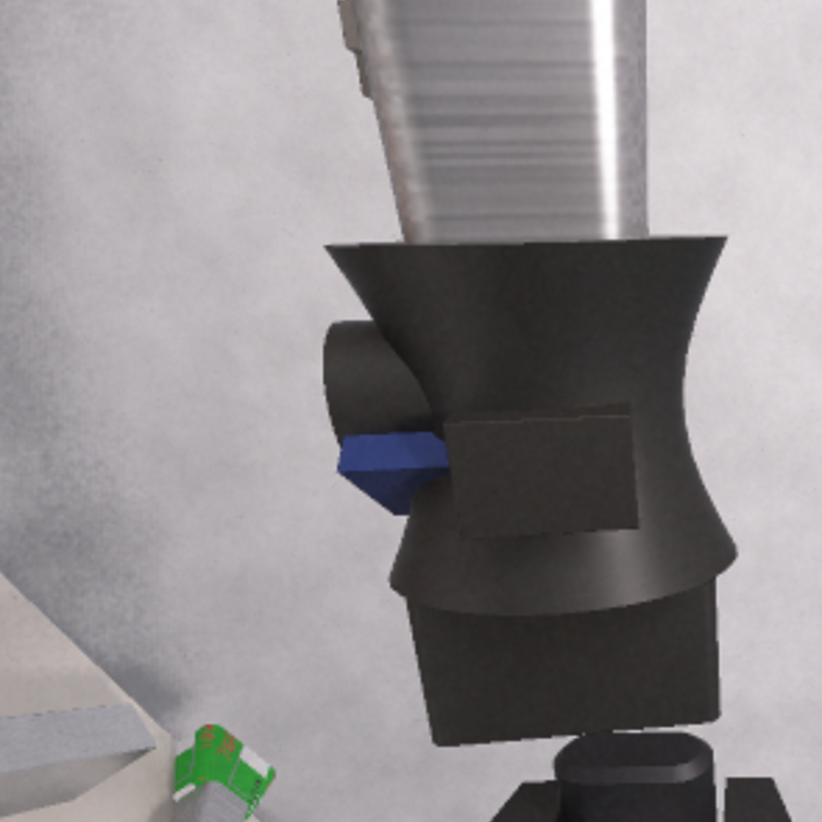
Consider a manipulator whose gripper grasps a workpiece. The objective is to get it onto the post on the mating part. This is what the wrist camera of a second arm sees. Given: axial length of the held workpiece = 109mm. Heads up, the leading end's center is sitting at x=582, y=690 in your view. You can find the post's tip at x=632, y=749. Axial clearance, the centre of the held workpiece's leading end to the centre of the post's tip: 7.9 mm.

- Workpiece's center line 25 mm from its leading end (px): x=558, y=466
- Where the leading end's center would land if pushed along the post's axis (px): x=590, y=748
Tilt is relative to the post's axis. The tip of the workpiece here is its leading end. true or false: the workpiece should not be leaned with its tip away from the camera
false
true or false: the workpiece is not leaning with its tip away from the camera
true
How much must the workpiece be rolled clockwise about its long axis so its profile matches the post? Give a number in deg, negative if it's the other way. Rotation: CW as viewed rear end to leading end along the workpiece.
+9
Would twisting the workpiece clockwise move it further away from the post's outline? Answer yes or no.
No
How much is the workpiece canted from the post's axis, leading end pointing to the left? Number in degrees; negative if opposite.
+1
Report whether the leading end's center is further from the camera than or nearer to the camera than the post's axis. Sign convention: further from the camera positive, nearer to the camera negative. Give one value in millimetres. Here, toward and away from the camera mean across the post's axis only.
+1
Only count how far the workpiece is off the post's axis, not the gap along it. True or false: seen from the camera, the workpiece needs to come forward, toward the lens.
True
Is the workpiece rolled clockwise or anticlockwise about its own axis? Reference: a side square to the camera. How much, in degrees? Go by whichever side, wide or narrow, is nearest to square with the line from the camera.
5 degrees clockwise
